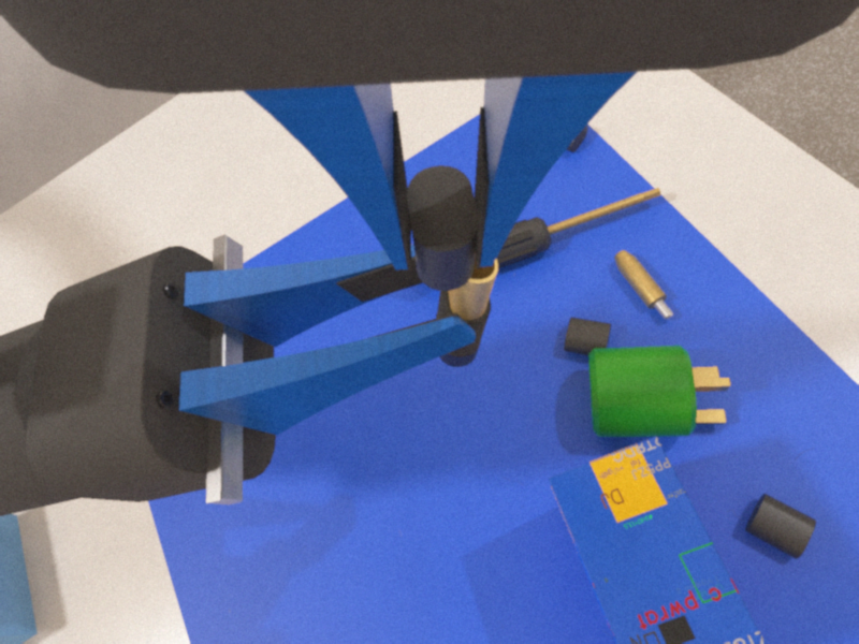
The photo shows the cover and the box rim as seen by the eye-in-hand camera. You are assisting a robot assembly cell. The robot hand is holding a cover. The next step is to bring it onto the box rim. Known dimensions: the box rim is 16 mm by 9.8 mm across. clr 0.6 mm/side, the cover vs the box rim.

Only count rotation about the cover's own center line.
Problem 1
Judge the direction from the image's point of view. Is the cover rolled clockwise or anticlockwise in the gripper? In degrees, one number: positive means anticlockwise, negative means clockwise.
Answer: 6

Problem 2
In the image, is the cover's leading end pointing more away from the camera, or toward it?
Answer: Away

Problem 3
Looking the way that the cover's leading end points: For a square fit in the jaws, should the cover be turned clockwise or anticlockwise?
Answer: Clockwise

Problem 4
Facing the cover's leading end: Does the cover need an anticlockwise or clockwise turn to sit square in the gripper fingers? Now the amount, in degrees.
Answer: Anticlockwise, 6°
